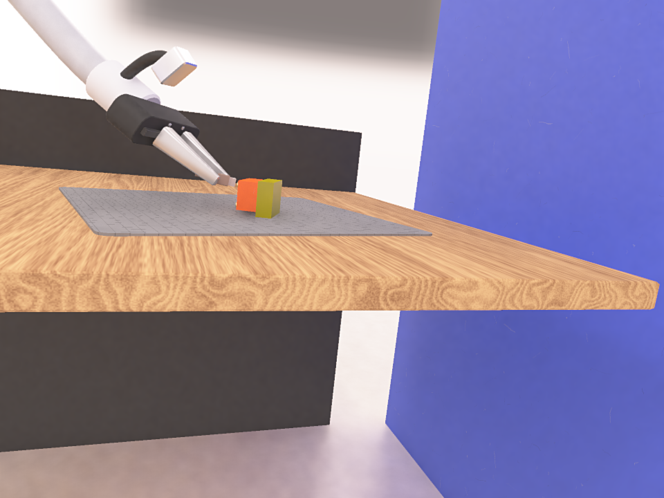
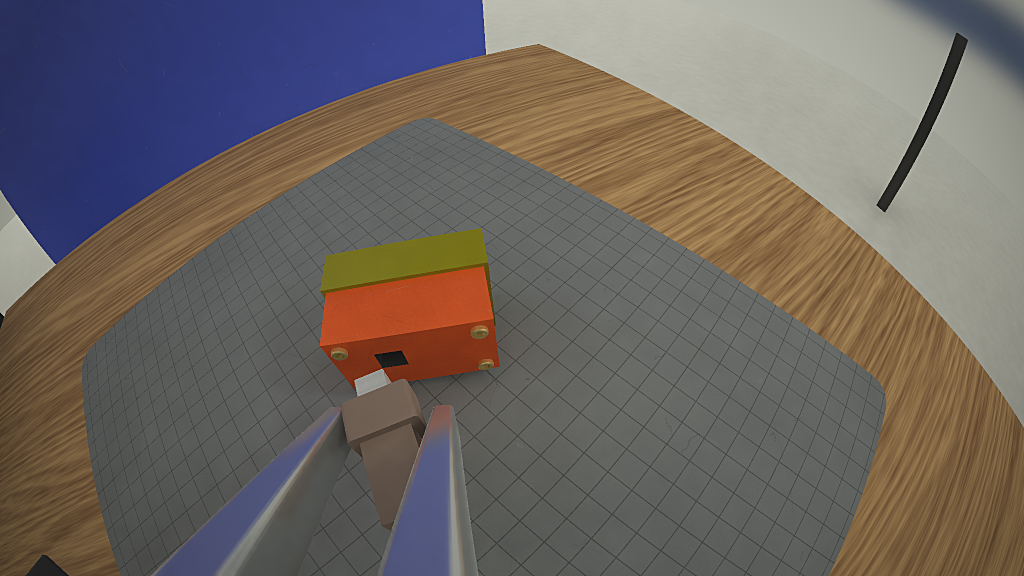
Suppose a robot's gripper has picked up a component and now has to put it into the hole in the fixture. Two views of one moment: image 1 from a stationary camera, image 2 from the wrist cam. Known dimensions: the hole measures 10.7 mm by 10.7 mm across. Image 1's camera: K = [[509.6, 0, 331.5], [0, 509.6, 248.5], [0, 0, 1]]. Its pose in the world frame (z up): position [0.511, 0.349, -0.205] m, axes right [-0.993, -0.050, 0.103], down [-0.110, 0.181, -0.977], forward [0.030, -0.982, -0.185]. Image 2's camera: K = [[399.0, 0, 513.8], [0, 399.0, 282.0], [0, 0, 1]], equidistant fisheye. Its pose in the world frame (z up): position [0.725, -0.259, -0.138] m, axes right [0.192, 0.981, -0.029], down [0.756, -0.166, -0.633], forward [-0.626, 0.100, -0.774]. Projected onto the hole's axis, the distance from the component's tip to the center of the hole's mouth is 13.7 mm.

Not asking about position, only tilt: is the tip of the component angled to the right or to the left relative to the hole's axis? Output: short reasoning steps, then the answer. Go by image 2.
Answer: Tip at (374, 382)
30 mm back along its center line: (395, 458)
If it were straight, that would be at (377, 468)
The difference has a component of 18.7 px to the right
At about 3.31 px/mm, that's 18.7 / 3.31 = 5.6 mm
Its back end leans asin(5.6 / 30) = 11° that way, so its tip points to the left
So: left
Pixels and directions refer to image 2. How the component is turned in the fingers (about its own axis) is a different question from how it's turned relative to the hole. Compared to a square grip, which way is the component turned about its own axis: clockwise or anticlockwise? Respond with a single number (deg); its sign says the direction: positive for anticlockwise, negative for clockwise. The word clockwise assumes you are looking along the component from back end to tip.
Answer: 3
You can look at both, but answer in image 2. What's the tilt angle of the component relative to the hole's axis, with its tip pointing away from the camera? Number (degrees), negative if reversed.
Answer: 13
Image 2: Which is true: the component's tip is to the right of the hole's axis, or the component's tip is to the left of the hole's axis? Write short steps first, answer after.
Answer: Tip at (374, 382), hole at (391, 359)
Gap along the axis ≈ 13.7 mm
Pushed straight in, it lands at (374, 348)
Its miss has a component of 17.2 px to the left
Scale that way ≈ 2.71 px/mm
Offset = 17.2 / 2.71 = 6.3 mm
So: left
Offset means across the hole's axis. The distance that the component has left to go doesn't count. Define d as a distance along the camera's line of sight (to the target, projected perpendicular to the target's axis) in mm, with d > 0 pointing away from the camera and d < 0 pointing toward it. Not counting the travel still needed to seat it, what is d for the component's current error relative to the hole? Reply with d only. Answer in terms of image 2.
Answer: -8.0
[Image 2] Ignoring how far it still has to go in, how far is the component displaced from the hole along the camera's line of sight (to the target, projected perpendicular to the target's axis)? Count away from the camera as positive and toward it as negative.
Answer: -8.0 mm
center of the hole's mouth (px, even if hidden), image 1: (244, 191)
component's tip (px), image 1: (235, 182)
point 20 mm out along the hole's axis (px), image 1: (229, 189)
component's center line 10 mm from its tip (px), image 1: (227, 180)
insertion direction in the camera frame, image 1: [0.99, 0.11, -0.03]
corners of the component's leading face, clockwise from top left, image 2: (355, 379), (382, 368), (392, 385), (367, 395)
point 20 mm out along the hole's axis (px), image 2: (393, 408)
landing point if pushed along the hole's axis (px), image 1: (245, 183)
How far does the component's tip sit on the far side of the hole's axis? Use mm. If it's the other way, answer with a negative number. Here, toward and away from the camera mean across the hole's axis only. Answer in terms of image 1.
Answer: 2.9
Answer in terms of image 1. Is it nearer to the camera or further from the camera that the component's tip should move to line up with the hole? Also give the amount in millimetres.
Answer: nearer, 2.9 mm
